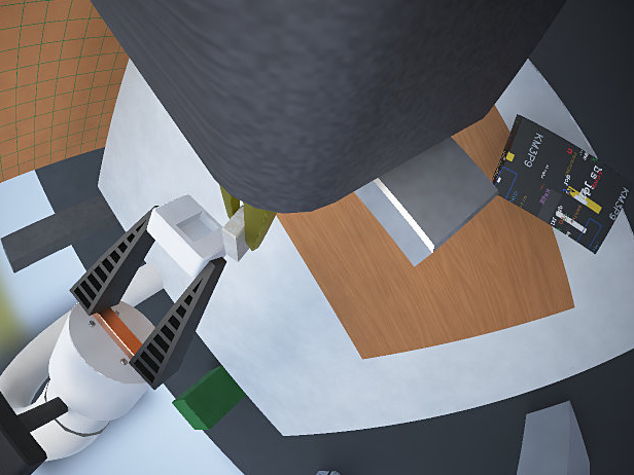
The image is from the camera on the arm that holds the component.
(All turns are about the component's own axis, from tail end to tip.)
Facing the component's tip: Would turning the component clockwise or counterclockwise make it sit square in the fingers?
Counterclockwise

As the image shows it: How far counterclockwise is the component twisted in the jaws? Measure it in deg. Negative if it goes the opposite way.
21.0
